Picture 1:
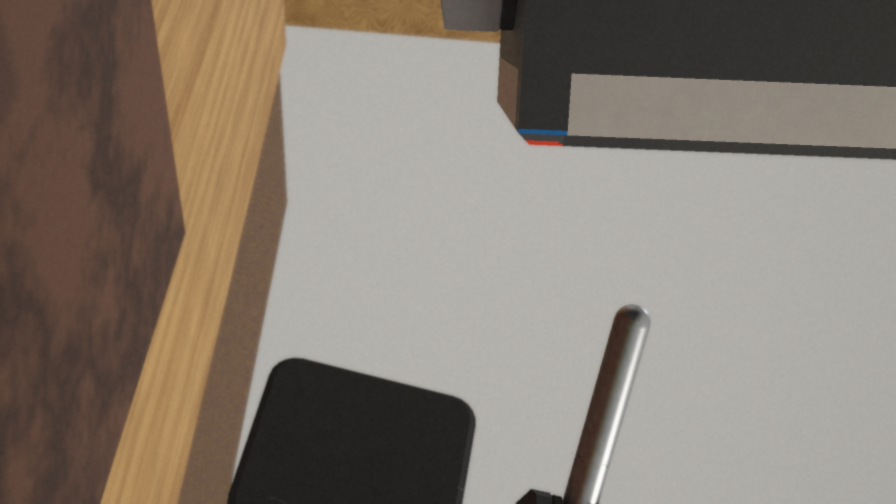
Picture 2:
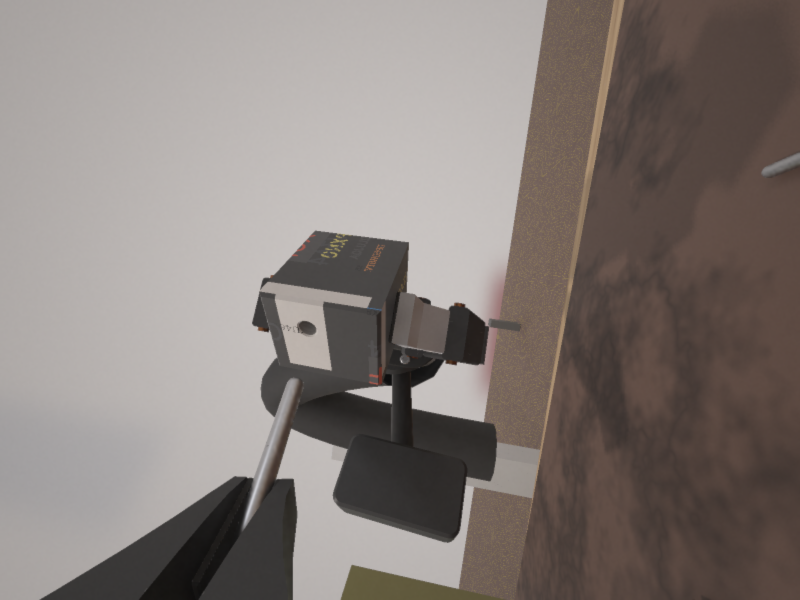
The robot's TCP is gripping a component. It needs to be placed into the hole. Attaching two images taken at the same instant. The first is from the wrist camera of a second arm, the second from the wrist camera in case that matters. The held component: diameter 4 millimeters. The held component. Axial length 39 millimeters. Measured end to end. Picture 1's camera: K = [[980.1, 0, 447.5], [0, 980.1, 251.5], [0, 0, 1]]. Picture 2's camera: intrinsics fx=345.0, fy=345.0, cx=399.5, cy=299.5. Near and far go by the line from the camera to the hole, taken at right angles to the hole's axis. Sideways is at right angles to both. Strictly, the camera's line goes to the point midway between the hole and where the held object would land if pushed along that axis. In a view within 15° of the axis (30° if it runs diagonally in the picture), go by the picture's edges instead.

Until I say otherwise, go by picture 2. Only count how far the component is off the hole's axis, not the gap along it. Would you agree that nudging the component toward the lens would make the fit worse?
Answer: Yes

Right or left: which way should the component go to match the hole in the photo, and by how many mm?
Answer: Left, 4.6 mm

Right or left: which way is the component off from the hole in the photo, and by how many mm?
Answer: Right, 4.6 mm

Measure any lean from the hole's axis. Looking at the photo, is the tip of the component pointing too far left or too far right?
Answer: It's pointing too far left.

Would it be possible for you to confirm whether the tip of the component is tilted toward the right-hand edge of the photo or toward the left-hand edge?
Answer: It is tilted toward the left-hand edge.

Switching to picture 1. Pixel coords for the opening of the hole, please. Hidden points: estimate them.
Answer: x=721, y=129

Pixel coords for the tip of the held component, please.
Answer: x=636, y=305

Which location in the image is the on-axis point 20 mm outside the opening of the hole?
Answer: x=701, y=318

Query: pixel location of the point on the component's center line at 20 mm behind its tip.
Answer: x=589, y=472

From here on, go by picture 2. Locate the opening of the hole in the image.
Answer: x=307, y=329

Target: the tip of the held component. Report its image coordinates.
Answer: x=297, y=379

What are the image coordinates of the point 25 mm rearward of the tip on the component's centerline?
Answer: x=262, y=486

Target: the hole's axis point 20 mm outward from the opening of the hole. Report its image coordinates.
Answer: x=273, y=381

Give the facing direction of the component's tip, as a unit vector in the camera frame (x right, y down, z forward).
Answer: [0.02, -0.61, 0.79]

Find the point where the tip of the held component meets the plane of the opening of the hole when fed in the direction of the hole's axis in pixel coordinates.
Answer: x=327, y=326

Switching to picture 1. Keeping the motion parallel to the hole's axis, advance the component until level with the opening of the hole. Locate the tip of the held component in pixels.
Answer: x=653, y=124
